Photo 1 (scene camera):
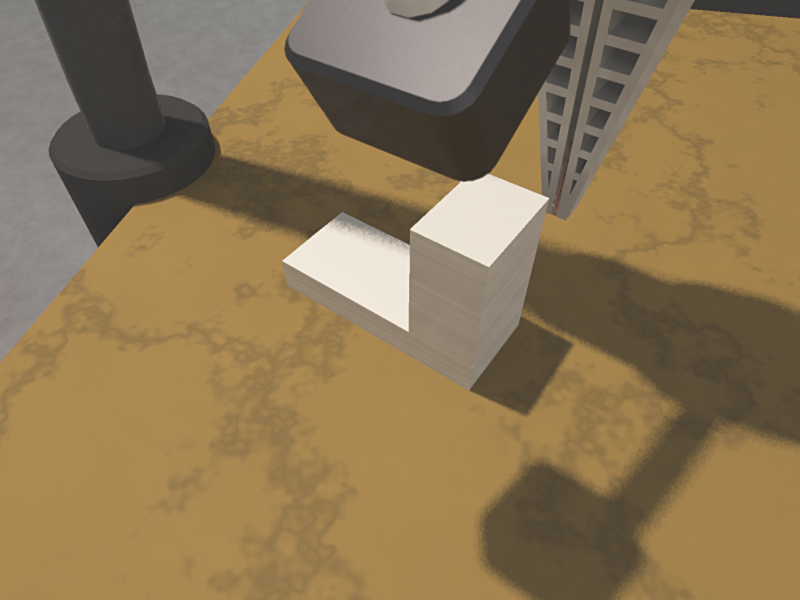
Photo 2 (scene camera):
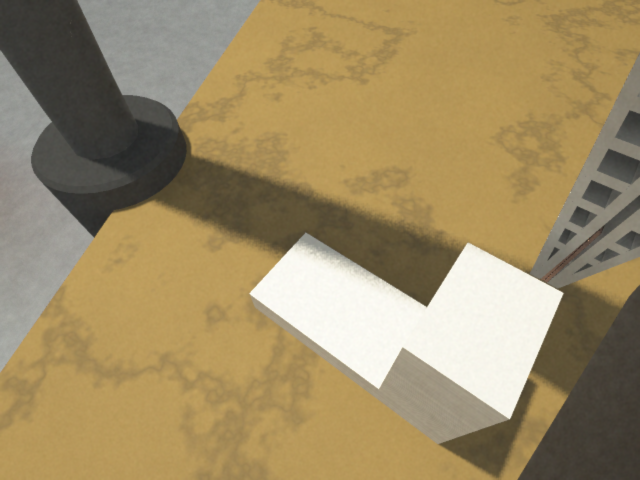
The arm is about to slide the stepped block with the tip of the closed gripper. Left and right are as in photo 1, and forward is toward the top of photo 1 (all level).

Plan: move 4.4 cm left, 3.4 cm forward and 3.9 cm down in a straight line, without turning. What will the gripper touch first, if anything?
Nothing
